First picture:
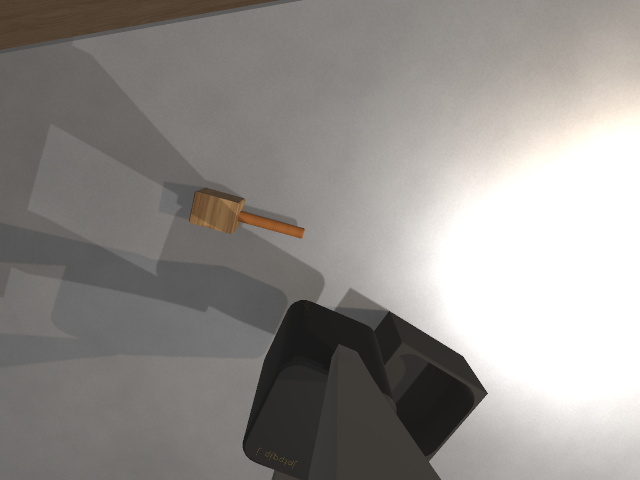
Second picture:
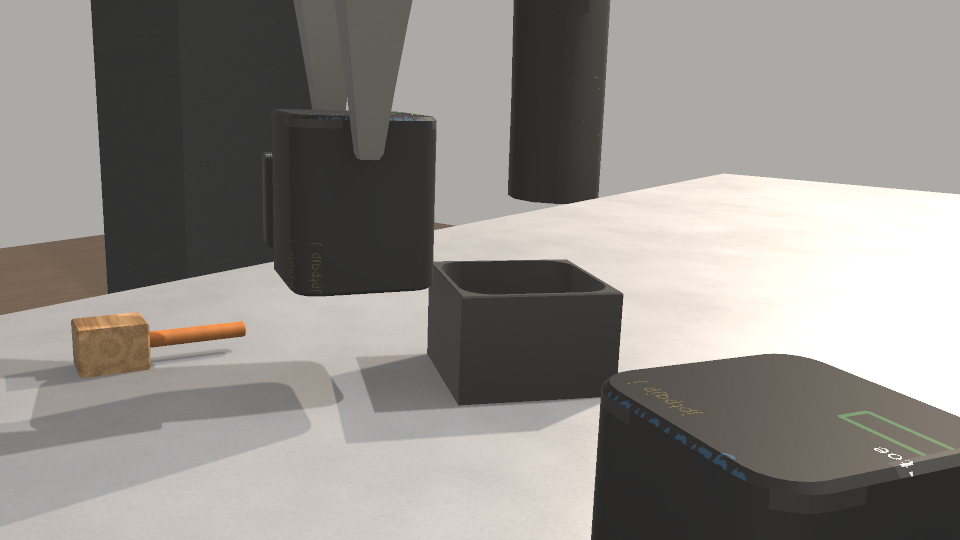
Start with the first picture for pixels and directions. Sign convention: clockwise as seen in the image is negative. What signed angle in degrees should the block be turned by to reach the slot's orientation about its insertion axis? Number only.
-8

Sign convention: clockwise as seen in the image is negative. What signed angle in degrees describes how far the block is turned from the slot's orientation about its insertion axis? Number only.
8

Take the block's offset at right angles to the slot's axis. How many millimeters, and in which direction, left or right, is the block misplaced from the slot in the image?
31.3 mm, left

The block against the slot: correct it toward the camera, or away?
away

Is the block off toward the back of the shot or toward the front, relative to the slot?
Toward the front

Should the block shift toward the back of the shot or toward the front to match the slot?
Toward the back
